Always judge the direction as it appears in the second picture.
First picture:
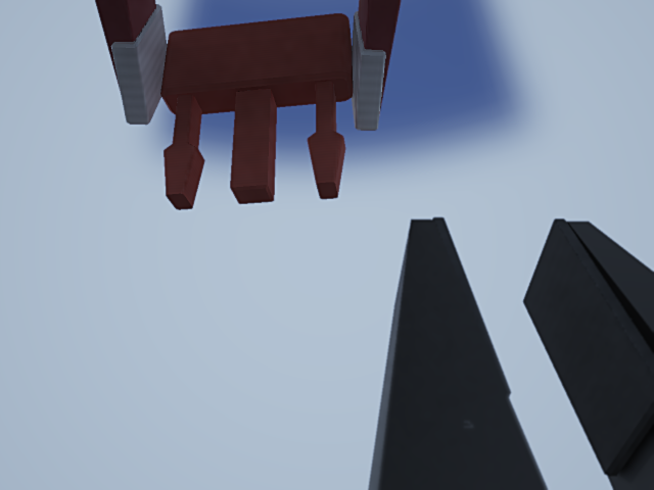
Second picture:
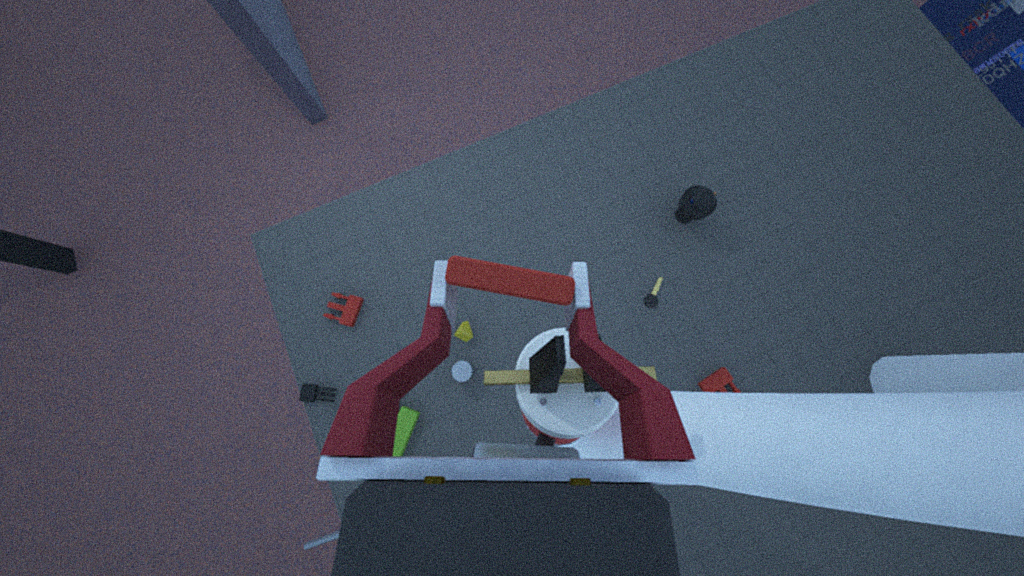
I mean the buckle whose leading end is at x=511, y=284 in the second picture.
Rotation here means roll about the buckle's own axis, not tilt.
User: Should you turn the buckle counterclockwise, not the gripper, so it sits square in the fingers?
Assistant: Yes

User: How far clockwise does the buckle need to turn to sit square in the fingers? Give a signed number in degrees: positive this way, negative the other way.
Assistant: -10

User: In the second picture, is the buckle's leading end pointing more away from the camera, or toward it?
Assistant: Away
